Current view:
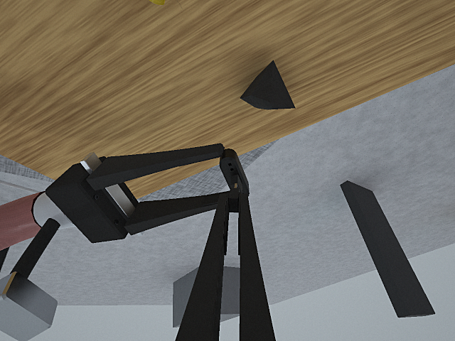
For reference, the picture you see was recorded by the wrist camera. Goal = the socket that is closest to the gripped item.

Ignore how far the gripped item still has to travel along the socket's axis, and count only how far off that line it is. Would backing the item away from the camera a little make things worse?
No
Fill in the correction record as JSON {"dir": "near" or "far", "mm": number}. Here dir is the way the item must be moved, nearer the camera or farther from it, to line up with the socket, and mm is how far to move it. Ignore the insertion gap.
{"dir": "far", "mm": 1.6}
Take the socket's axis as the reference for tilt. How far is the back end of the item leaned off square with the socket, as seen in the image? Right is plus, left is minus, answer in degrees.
-4.6°
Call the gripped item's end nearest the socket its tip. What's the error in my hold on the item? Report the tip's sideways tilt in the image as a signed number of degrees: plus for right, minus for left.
4.6°
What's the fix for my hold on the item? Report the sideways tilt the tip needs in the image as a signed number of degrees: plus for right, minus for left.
-4.6°
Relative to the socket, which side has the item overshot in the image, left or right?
Right
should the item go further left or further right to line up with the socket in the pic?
further left
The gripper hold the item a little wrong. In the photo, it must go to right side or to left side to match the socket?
Left side
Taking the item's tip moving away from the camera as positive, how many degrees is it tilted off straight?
6.9°
